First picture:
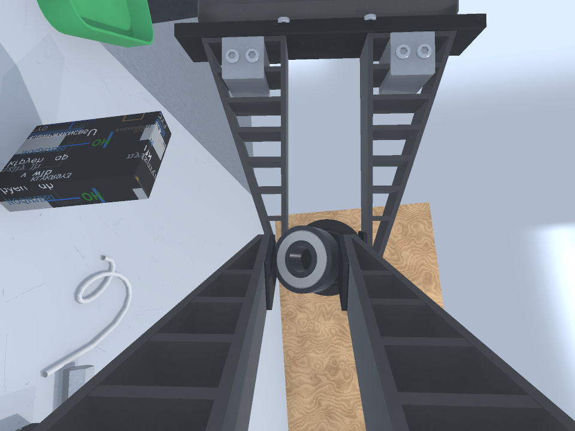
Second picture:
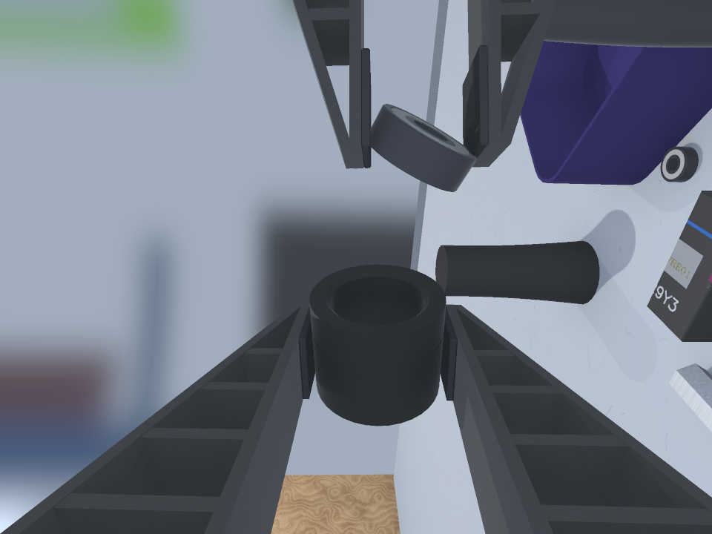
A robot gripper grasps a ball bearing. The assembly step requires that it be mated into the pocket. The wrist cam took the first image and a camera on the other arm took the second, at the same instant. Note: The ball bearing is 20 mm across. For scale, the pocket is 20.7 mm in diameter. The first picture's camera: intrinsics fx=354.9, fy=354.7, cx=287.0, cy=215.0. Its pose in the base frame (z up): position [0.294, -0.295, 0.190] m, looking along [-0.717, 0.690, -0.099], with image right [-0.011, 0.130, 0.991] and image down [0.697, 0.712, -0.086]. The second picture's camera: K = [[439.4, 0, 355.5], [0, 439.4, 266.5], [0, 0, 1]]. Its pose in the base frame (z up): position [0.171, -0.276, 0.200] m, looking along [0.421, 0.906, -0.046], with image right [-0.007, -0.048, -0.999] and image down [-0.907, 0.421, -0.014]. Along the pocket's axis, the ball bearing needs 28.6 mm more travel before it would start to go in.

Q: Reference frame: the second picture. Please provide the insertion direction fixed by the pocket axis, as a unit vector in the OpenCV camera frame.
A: [0.02, 0.89, 0.46]
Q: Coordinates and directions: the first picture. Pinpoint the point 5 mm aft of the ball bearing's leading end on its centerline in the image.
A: [303, 259]
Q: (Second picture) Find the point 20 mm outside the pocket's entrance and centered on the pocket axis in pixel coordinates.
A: [377, 208]
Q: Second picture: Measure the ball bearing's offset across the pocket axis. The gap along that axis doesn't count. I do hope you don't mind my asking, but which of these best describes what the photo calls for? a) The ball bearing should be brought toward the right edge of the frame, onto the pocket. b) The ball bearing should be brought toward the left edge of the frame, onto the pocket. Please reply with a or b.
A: b
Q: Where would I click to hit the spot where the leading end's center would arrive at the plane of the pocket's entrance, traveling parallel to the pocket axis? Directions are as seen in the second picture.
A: [407, 291]
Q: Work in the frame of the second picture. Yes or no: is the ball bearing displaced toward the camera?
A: No
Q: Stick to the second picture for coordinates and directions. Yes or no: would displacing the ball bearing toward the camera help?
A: Yes
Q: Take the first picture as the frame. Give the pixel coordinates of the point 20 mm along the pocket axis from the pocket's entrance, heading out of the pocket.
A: [330, 255]
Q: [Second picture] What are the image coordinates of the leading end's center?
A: [411, 162]
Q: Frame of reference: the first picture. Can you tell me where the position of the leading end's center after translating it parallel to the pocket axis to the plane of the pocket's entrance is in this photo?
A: [310, 260]
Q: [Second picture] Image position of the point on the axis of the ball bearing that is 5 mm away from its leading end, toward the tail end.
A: [425, 139]
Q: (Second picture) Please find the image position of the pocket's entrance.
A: [377, 295]
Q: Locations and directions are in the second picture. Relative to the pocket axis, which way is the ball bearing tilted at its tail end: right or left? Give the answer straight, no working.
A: right
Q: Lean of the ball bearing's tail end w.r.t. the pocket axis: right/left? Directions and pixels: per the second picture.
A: right
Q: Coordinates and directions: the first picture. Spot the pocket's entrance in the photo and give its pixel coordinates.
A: [327, 256]
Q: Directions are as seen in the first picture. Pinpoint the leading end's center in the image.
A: [311, 259]
